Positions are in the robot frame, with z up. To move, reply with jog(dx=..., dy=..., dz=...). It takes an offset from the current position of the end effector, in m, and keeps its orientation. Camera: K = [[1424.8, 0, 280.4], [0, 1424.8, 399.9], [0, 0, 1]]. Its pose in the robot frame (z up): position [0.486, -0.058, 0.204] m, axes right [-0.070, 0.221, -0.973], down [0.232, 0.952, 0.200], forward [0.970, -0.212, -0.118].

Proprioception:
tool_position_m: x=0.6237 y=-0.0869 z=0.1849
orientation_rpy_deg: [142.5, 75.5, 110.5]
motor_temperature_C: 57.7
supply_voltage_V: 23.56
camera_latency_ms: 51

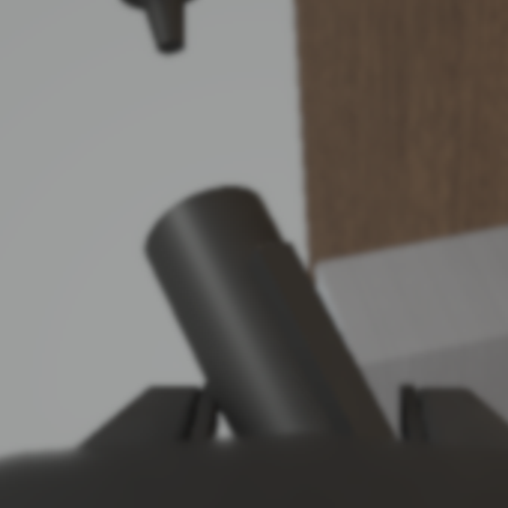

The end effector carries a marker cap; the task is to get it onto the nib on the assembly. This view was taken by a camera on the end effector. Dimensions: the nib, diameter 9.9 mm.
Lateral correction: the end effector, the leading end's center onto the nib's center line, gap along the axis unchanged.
jog(dx=-0.0053, dy=0.0000, dz=0.0007)

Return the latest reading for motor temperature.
57.7 C

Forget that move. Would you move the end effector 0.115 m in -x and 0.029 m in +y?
jog(dx=-0.1150, dy=0.0290, dz=0.0000)
